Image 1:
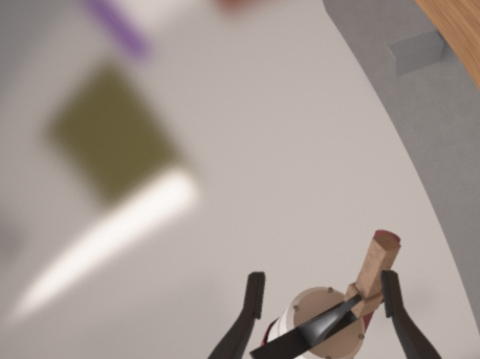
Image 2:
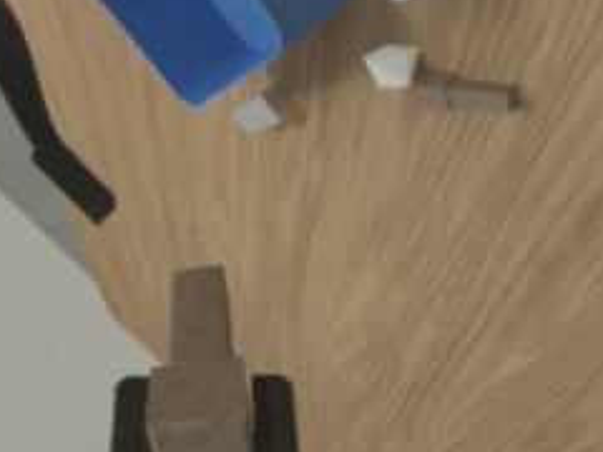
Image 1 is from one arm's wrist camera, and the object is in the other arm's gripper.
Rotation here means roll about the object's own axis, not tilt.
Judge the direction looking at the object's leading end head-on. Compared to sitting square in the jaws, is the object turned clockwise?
Yes
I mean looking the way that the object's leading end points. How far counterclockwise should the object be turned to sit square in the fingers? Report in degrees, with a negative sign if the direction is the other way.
-8
